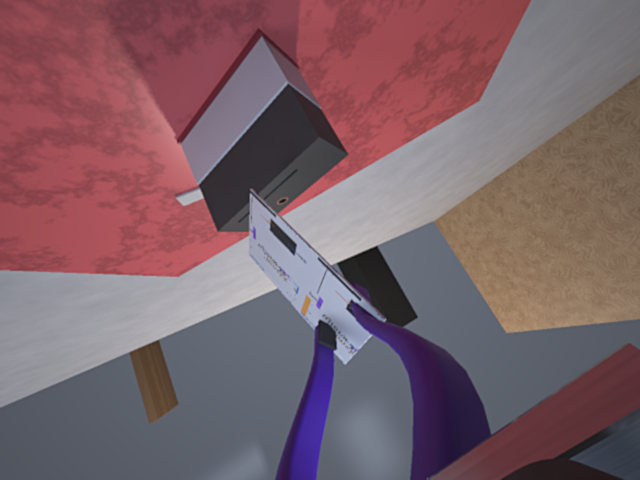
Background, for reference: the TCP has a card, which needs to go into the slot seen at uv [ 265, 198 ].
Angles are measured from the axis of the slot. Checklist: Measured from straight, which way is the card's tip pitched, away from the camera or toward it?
The tip is pitched 11° away from the camera.
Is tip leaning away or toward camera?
away
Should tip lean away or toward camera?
toward
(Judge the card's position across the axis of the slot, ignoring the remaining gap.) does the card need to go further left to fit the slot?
no
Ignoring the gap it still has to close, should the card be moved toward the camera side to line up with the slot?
No
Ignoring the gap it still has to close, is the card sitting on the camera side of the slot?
Yes
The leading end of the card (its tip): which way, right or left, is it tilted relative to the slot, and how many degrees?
Left, 16°
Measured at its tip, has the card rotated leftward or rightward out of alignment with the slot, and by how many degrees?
Leftward, 16°
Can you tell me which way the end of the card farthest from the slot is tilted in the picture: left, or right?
Right
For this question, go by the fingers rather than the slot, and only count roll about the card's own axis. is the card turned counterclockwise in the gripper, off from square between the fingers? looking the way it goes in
yes
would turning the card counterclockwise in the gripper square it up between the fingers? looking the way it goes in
no
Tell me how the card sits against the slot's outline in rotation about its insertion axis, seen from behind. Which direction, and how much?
Counterclockwise, 31 degrees
